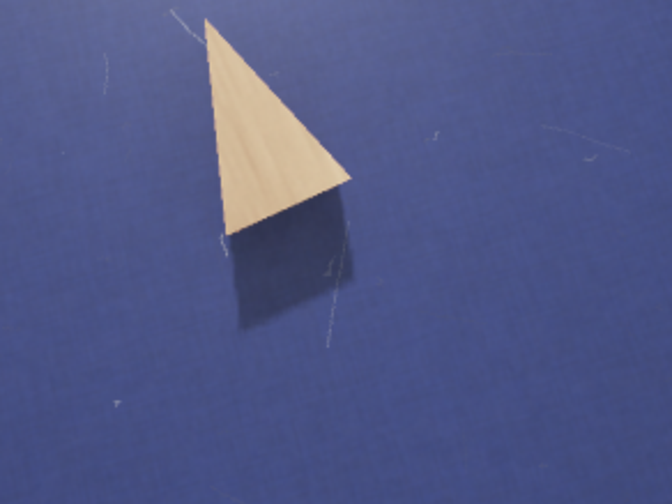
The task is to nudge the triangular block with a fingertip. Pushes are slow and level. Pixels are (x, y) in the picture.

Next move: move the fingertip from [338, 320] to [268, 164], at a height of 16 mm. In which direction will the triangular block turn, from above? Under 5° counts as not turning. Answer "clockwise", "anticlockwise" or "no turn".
no turn

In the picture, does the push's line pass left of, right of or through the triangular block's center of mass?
Through it

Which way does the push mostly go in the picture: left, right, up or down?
up
